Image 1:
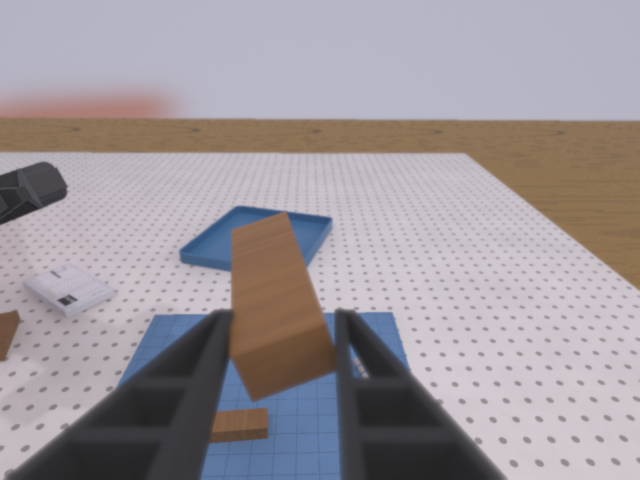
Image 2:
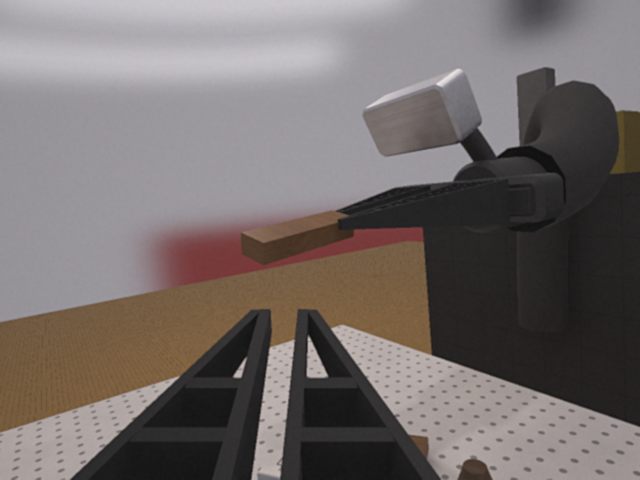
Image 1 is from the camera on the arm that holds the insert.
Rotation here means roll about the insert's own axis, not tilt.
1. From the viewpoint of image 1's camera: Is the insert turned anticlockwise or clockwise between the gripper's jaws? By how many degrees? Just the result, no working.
anticlockwise, 16°
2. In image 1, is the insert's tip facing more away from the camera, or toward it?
away
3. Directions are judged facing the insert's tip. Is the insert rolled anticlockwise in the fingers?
no
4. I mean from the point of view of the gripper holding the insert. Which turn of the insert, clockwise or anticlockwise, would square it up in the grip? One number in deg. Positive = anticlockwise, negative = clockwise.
-16
